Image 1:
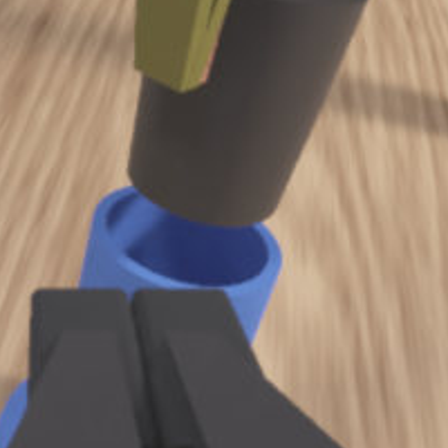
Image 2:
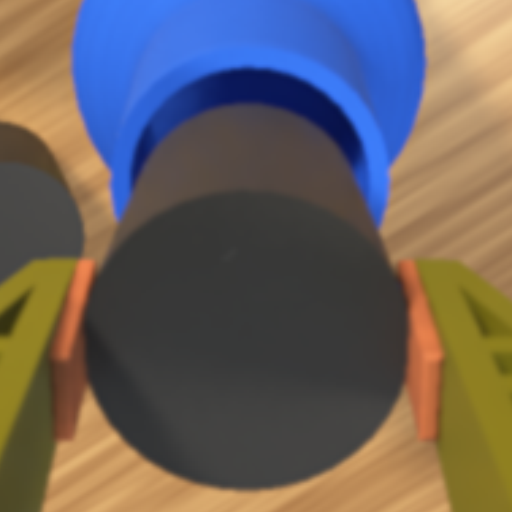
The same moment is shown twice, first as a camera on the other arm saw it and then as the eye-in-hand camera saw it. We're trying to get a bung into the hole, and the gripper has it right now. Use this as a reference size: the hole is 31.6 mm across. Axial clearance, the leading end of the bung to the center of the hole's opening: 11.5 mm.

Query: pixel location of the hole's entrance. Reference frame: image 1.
[186, 234]

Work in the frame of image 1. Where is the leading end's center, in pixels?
[202, 182]

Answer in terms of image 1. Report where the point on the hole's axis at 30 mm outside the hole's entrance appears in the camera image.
[228, 92]

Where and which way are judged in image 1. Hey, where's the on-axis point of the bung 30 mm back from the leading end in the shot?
[247, 28]

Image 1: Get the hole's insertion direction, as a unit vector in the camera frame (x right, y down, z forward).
[-0.14, 0.84, 0.52]

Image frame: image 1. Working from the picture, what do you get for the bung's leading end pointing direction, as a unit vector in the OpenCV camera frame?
[-0.14, 0.84, 0.52]

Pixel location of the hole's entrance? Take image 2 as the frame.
[249, 184]

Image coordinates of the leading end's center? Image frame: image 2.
[247, 214]

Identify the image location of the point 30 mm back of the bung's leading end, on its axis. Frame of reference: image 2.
[246, 308]

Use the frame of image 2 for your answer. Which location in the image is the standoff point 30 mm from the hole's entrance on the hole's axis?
[250, 267]

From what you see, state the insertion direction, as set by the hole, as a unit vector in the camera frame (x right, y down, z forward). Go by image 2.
[0.00, -0.38, 0.92]

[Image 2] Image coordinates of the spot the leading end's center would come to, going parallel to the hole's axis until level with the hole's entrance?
[247, 186]

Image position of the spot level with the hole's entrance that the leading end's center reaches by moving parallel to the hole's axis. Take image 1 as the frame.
[187, 233]
